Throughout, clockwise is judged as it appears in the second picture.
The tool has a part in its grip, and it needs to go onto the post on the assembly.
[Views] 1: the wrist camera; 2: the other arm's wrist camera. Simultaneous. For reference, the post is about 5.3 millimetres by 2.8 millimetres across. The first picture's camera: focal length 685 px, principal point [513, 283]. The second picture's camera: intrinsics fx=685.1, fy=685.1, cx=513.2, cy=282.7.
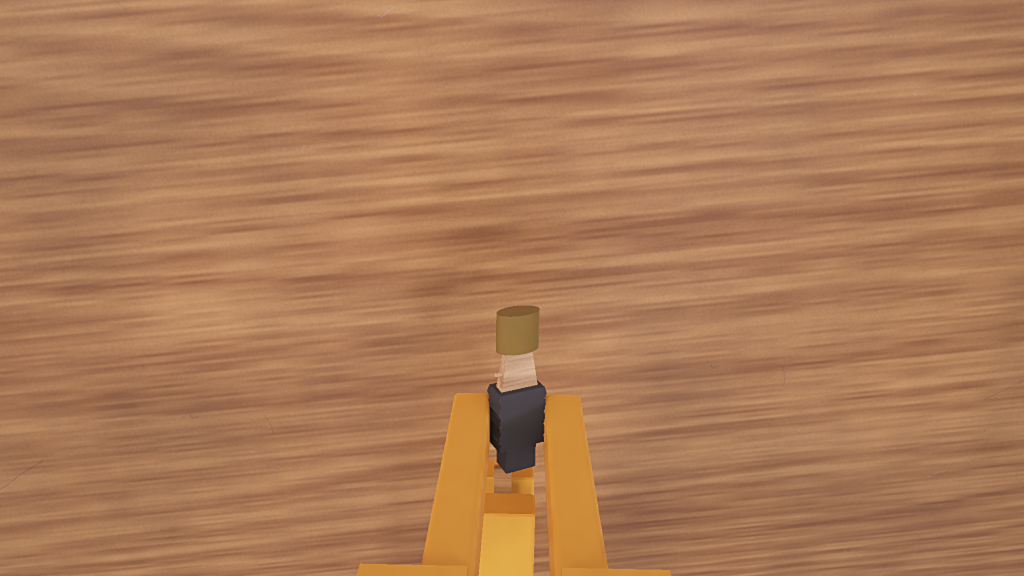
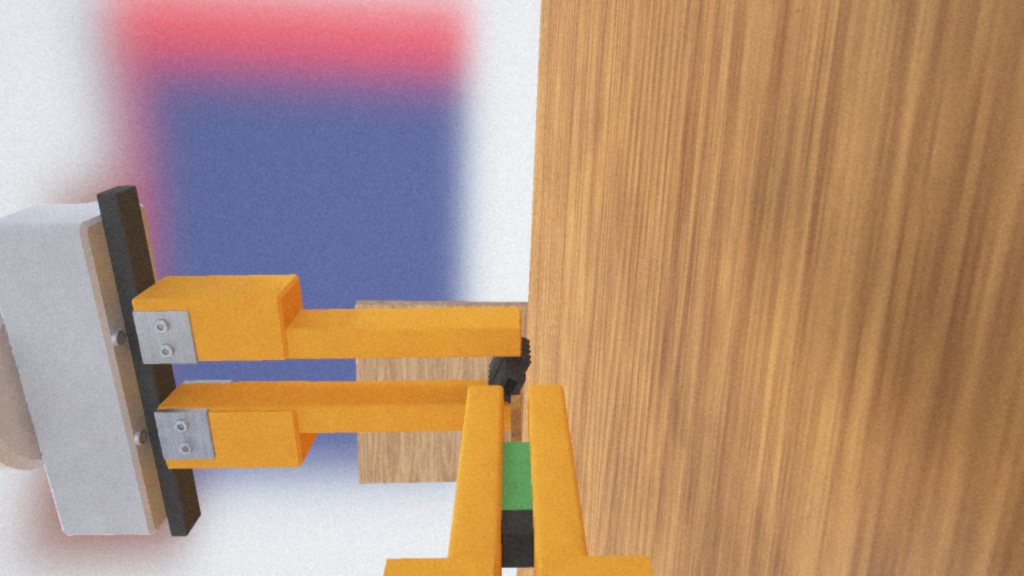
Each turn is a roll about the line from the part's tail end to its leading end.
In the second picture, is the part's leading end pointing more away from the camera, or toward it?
Toward

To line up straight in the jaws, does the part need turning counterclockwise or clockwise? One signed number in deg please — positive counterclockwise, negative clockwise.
27

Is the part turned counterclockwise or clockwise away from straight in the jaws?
Clockwise
